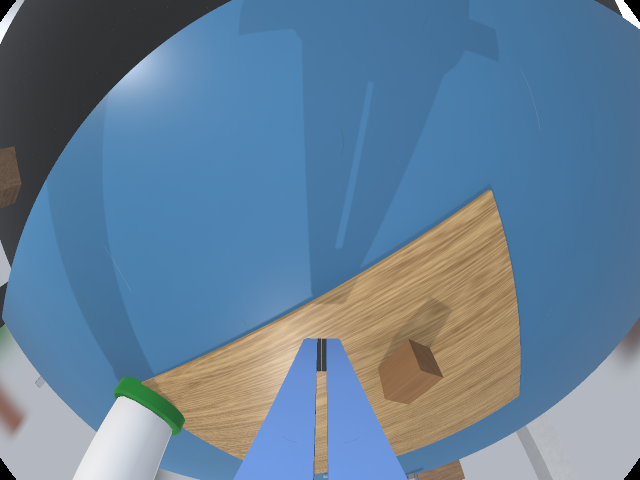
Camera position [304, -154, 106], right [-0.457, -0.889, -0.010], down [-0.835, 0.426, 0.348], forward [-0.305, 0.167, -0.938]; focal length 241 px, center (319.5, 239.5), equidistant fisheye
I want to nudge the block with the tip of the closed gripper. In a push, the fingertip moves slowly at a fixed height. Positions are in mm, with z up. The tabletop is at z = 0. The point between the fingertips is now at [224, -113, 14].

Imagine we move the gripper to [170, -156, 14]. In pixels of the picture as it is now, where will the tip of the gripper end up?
[421, 366]

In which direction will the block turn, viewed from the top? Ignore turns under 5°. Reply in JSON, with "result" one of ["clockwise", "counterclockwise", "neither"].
{"result": "clockwise"}
